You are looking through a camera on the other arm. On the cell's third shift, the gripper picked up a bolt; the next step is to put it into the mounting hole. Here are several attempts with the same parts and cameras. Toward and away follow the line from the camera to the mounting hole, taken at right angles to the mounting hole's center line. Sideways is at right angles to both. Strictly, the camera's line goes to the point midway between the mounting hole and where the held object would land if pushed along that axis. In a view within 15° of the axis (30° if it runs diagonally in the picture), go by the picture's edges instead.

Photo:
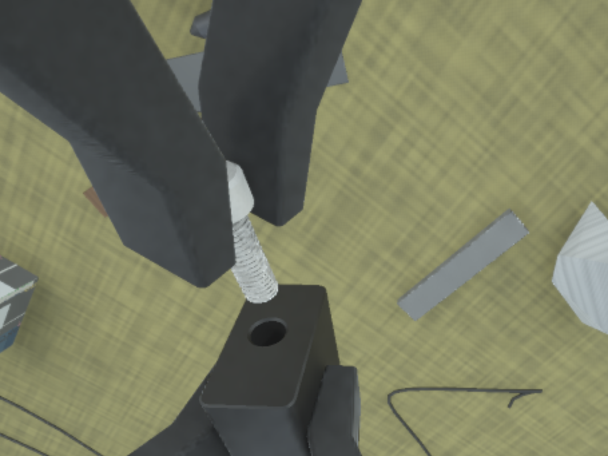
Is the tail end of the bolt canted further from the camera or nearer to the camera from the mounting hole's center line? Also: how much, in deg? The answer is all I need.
Nearer, 4 degrees
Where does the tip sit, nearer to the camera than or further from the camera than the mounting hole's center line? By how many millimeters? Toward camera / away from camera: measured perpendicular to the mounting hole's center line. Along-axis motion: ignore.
Nearer, 1.6 mm

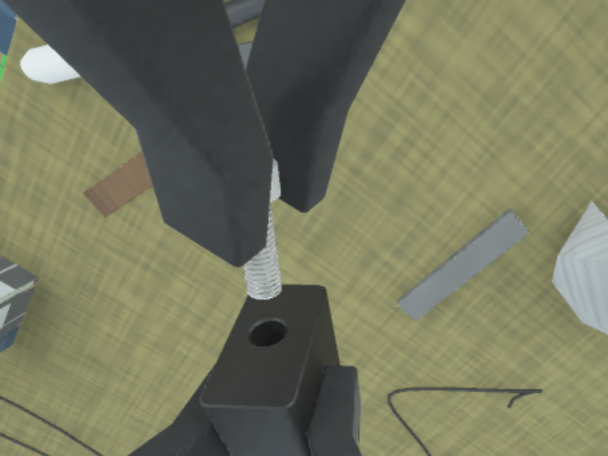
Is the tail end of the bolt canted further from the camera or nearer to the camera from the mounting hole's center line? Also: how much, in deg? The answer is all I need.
Further, 6 degrees

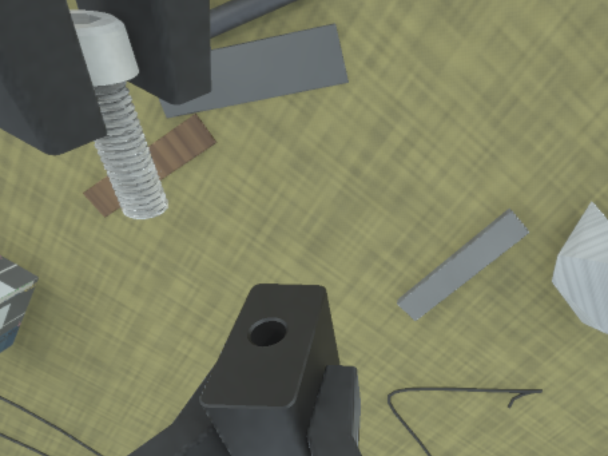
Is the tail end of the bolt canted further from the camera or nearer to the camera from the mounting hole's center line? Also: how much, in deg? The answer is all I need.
Nearer, 3 degrees

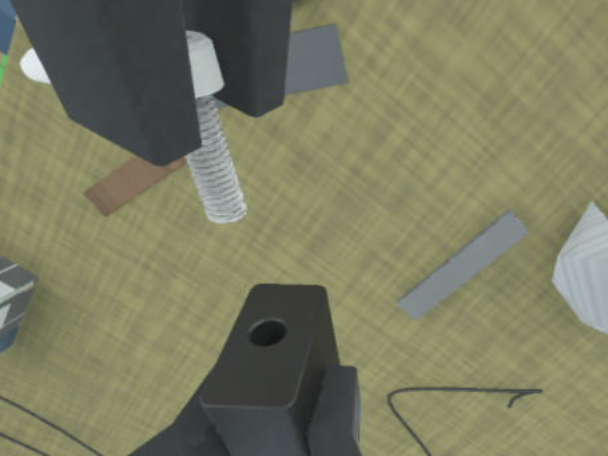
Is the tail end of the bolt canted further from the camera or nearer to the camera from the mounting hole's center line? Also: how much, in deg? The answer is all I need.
0 degrees
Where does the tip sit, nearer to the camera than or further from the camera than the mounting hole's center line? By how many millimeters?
0.0 mm

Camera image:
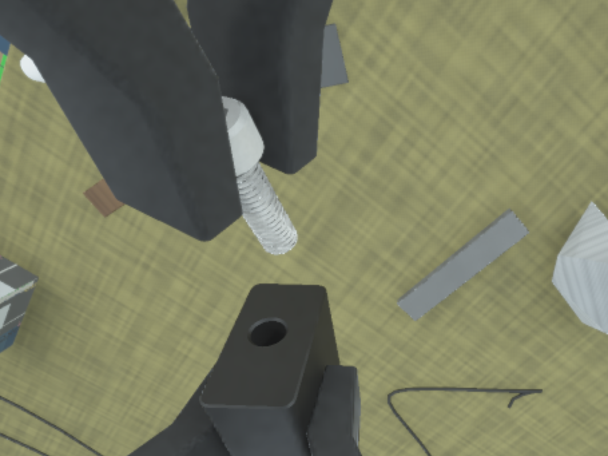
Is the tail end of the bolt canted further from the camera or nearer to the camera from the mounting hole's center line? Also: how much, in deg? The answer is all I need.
Nearer, 13 degrees
